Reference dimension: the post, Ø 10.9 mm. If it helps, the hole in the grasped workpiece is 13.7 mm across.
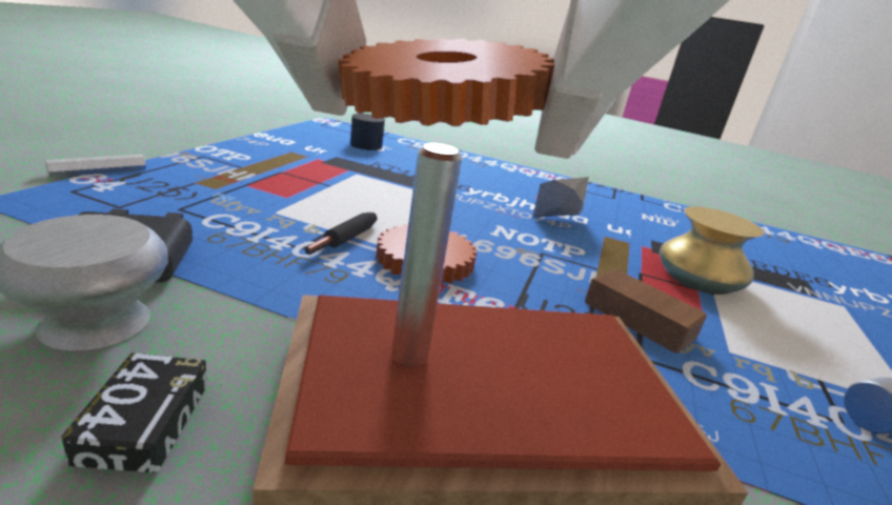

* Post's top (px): [441, 148]
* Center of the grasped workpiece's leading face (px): [446, 94]
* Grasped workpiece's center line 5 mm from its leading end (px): [446, 71]
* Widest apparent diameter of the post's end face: 34 px
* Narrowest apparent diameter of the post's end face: 8 px
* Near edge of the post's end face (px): [440, 152]
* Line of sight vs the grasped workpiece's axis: 75°
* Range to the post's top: 12.5 cm
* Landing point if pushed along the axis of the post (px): [438, 147]
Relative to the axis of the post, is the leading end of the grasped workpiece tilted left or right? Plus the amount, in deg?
Right, 8°
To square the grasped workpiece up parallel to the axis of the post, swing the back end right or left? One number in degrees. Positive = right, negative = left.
+8
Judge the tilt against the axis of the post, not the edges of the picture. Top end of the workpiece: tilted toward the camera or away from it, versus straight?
Toward
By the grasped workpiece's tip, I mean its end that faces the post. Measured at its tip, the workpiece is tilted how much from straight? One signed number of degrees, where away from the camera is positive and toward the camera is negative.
+6°
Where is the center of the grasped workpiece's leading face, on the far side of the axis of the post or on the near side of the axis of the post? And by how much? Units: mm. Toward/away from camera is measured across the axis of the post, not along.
Far side, 1 mm
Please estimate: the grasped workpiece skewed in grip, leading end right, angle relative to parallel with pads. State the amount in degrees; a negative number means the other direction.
+7
